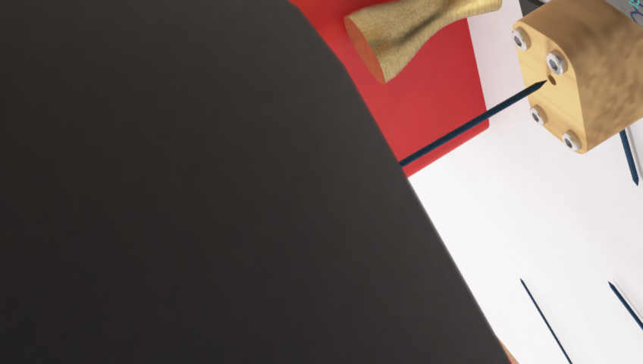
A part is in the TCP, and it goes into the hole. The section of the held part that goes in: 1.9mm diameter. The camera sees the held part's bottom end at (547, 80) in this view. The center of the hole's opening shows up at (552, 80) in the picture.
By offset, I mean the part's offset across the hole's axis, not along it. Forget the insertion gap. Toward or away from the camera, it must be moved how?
Toward the camera
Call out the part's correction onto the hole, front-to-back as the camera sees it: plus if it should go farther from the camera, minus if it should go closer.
-1.8 mm
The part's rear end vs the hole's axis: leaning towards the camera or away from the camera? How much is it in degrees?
away, 6 deg
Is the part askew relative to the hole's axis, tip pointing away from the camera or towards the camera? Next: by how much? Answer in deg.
towards, 6 deg
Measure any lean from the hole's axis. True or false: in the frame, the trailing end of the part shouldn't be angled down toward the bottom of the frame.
False
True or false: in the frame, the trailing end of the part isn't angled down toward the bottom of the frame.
True
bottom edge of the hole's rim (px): (555, 85)
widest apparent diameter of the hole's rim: 12 px
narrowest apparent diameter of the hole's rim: 5 px
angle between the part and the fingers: 83 deg
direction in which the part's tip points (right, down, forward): [0.86, -0.50, -0.08]
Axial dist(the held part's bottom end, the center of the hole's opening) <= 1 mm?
yes
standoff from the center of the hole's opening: 0.4 mm
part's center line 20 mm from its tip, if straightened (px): (481, 120)
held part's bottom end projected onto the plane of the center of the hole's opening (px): (548, 79)
